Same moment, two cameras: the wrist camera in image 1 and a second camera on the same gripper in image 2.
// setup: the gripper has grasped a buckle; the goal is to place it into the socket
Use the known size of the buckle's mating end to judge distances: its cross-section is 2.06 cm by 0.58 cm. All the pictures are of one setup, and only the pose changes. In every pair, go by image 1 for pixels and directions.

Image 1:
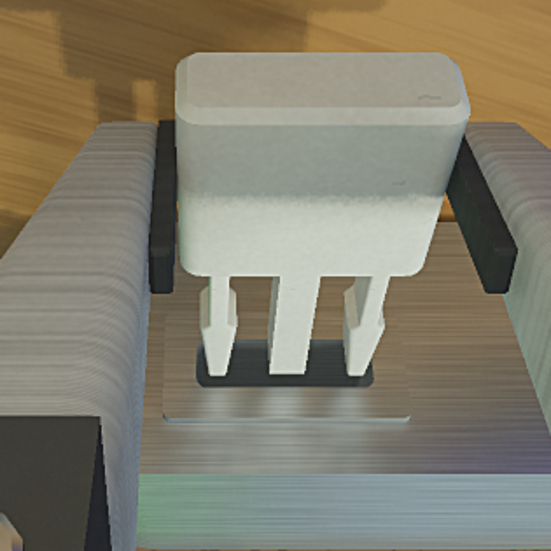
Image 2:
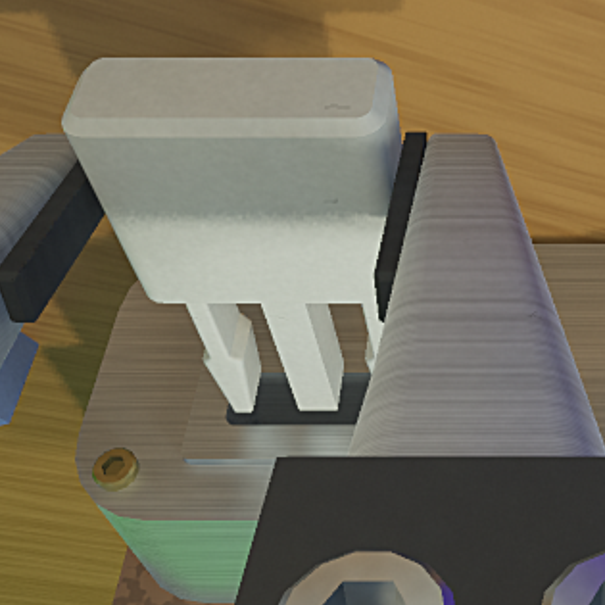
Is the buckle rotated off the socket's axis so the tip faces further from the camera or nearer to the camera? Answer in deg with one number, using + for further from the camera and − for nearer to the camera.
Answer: 0
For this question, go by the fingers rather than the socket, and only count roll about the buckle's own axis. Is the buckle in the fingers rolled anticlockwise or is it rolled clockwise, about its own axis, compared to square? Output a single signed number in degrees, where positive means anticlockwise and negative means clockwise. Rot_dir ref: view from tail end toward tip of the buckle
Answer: 0
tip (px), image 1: (285, 353)
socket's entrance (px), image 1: (284, 363)
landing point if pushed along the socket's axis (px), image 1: (284, 363)

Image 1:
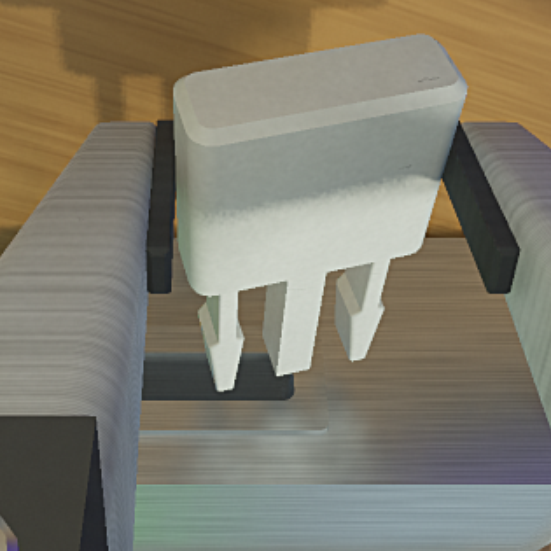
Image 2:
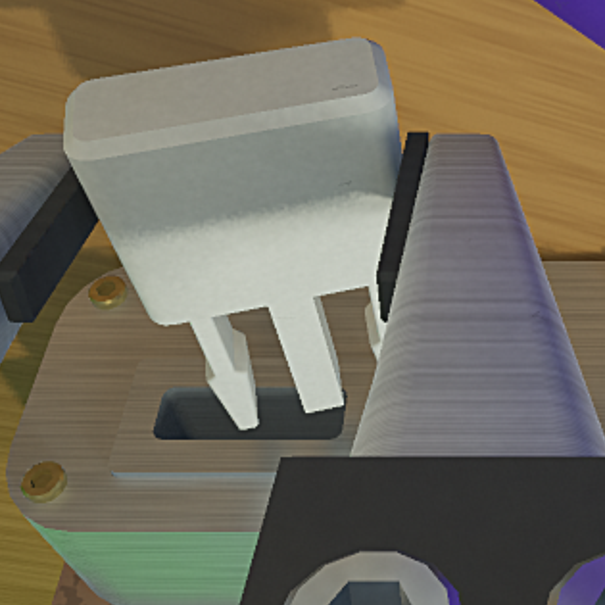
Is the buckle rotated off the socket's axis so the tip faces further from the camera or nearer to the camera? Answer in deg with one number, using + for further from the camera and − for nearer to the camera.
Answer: 0
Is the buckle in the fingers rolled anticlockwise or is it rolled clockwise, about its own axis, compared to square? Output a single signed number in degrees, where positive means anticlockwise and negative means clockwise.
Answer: +14
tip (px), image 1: (285, 353)
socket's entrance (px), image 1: (208, 376)
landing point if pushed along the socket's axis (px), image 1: (282, 379)

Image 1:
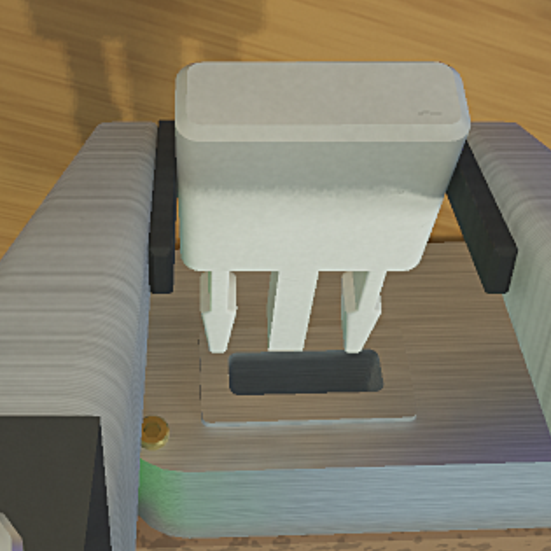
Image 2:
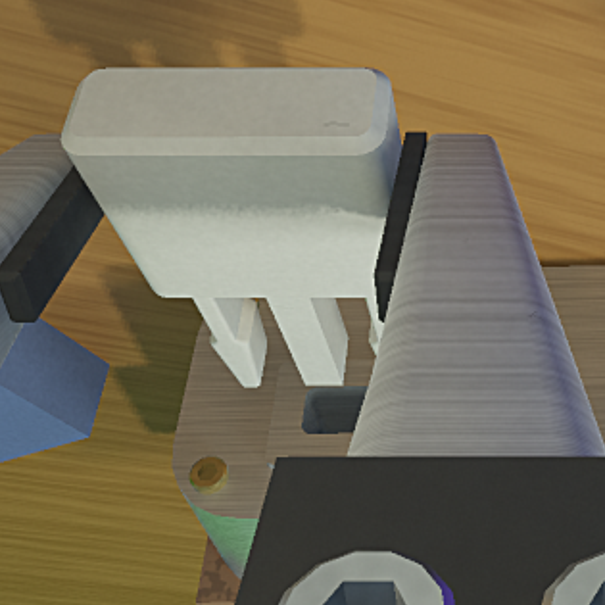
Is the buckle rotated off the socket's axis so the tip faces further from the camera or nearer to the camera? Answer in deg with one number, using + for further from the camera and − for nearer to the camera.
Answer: +6
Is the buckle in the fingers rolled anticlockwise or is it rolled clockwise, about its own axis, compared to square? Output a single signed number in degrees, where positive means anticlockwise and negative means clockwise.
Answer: 0
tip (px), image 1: (284, 330)
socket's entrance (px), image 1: (305, 371)
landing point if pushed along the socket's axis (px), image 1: (275, 397)

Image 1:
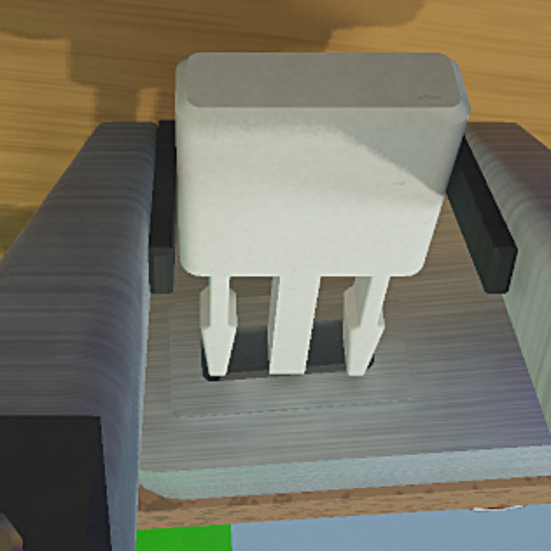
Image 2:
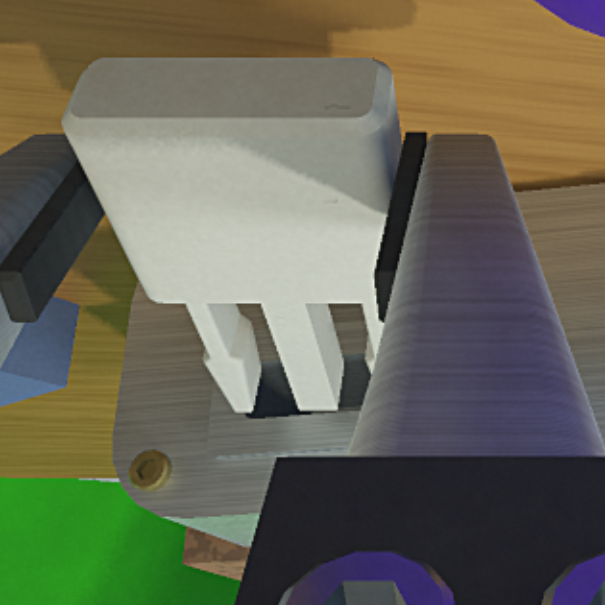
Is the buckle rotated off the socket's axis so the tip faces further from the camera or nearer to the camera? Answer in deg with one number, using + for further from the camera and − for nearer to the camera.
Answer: -14
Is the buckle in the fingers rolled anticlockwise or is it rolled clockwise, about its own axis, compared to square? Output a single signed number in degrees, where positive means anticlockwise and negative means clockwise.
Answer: 0
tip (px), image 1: (285, 353)
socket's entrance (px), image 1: (285, 349)
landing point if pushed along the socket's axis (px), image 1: (286, 363)

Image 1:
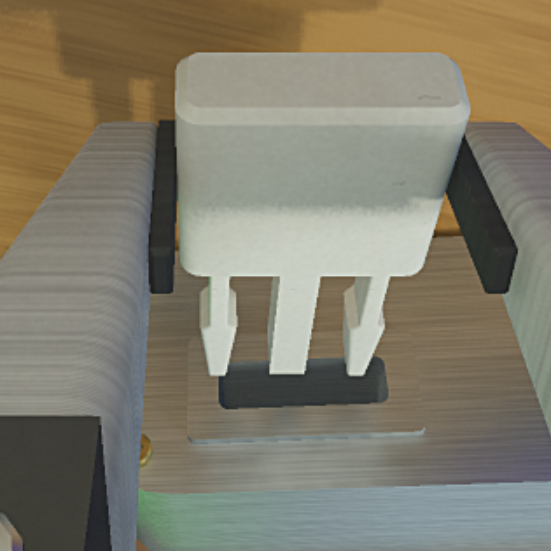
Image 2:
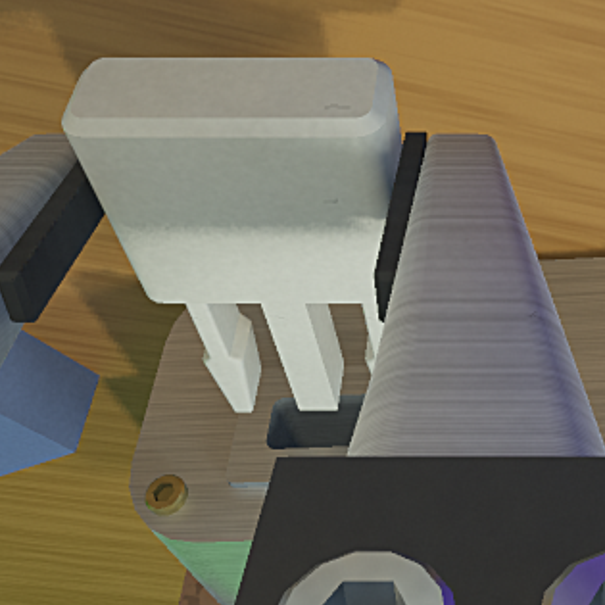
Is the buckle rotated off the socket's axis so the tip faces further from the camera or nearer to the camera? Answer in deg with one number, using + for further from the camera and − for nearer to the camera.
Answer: 0
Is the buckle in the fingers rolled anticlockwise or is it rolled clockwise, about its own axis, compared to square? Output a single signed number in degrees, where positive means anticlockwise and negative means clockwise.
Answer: 0
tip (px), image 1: (285, 353)
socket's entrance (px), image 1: (302, 382)
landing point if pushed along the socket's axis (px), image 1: (286, 388)
